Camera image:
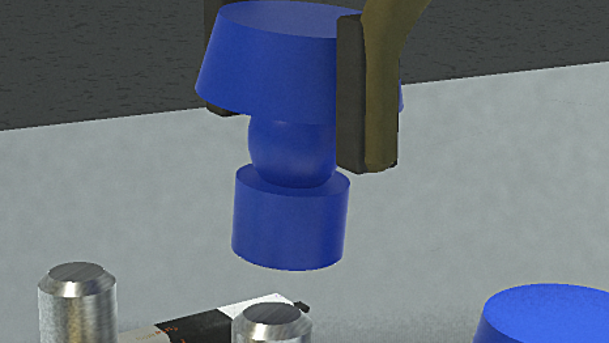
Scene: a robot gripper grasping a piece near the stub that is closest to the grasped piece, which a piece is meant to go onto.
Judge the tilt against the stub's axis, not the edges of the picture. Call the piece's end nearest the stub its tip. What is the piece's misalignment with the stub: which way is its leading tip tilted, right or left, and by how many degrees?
Left, 3.8 degrees
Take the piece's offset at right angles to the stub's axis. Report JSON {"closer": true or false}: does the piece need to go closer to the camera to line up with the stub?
{"closer": true}
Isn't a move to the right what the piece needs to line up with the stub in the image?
No
